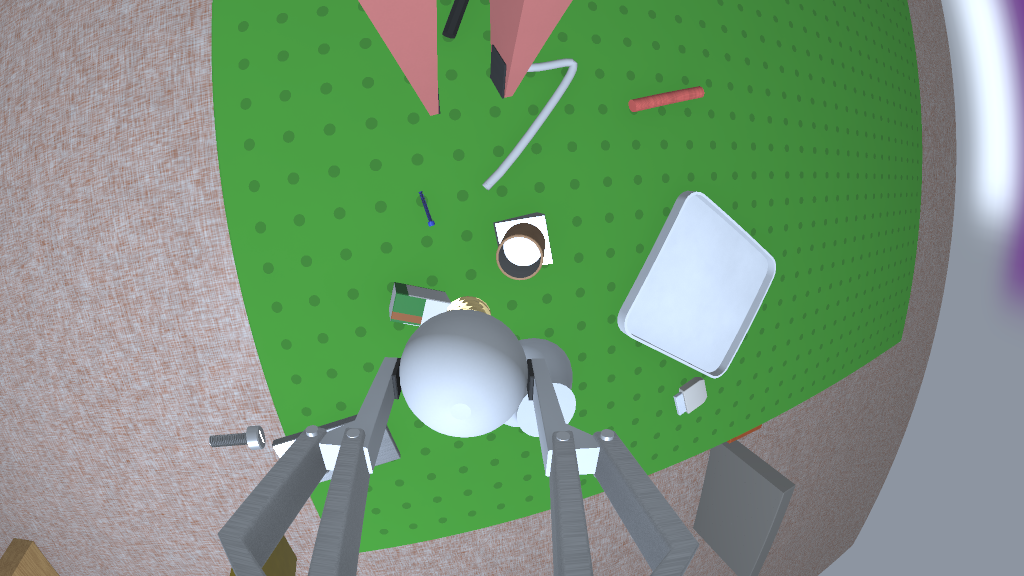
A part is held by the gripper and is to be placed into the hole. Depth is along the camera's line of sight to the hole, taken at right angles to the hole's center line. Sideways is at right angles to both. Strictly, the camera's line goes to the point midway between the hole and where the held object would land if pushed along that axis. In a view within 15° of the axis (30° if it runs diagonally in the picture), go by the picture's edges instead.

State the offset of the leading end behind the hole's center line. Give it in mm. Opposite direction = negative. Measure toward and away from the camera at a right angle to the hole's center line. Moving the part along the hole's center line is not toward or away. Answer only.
+29.0
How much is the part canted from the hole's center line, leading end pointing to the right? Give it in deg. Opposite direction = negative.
-9.0
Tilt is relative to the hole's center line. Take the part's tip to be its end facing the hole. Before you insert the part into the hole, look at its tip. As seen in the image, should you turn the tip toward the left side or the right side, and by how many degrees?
The right side, 9.0 degrees
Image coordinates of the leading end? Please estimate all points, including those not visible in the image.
(468, 316)
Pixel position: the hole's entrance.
(519, 257)
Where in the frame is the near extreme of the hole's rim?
(527, 238)
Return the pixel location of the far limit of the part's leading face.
(461, 334)
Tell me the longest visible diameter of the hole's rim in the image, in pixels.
43 px
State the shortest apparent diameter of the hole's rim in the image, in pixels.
40 px
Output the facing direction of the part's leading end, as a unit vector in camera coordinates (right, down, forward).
[-0.06, -0.36, 0.93]
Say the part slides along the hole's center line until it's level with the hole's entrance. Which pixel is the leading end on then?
(482, 288)
